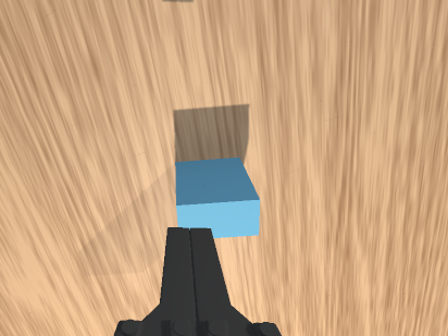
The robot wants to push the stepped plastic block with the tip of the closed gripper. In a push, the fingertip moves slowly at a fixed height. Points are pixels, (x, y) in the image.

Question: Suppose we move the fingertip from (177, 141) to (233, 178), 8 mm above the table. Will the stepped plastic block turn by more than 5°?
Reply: Yes
